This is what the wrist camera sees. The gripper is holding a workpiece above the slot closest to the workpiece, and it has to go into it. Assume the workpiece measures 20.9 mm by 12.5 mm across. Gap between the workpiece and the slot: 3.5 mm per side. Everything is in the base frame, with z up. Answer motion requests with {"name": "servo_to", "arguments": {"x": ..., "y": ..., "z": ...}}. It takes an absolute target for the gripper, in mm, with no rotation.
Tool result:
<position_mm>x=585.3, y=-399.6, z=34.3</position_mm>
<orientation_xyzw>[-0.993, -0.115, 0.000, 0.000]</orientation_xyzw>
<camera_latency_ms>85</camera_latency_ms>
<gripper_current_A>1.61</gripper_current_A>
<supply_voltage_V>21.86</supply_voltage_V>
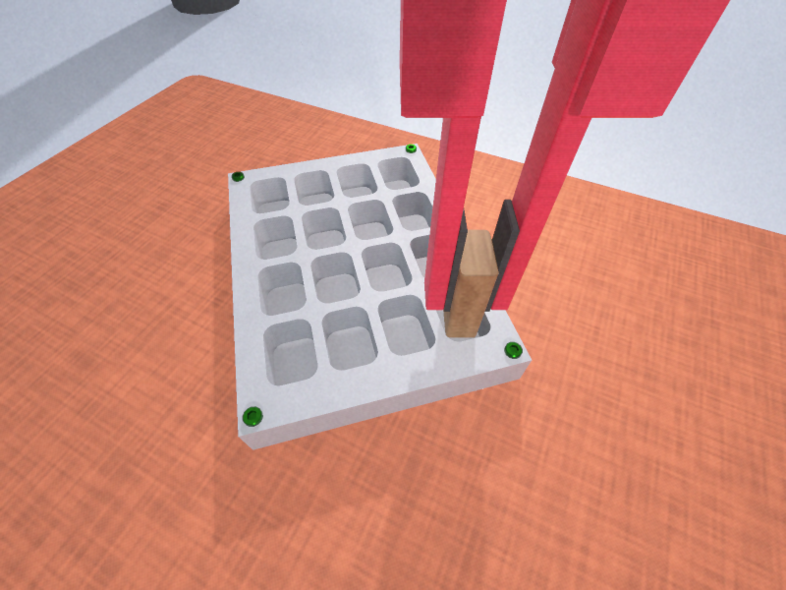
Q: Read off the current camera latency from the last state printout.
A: 85 ms
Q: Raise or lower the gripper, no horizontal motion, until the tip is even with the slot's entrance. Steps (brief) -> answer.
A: Now at x=585.3, y=-399.6, z=34.3
Move by x=0.0, y=0.0, z=-1.2
x: 585.3 + 0.0 = 585.3
y: -399.6 + 0.0 = -399.6
z: 34.3 - 1.2 = 33.1
Answer: {"name": "servo_to", "arguments": {"x": 585.3, "y": -399.6, "z": 33.1}}
